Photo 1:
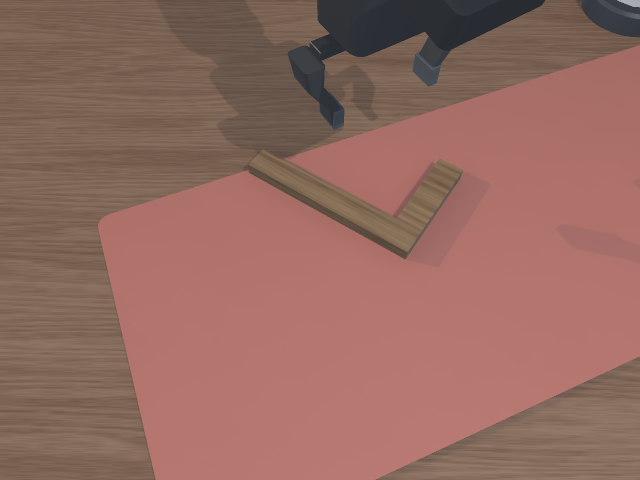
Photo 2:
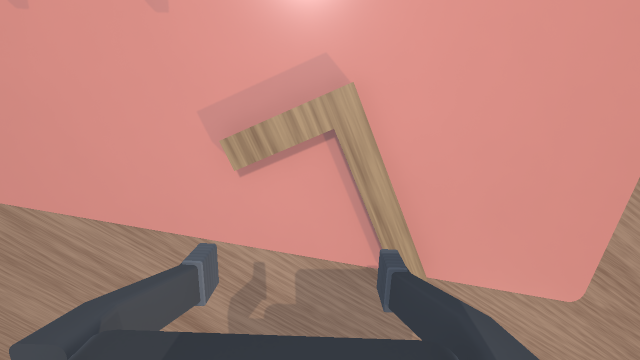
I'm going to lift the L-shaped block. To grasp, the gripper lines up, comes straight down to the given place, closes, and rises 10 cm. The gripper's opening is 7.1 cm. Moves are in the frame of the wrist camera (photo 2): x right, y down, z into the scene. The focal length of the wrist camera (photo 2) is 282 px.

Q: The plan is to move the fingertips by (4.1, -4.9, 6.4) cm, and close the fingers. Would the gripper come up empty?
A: No

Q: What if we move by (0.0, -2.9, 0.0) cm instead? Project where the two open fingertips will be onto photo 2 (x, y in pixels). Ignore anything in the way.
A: (218, 199) and (377, 204)

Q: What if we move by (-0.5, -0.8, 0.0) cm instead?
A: (207, 246) and (367, 251)
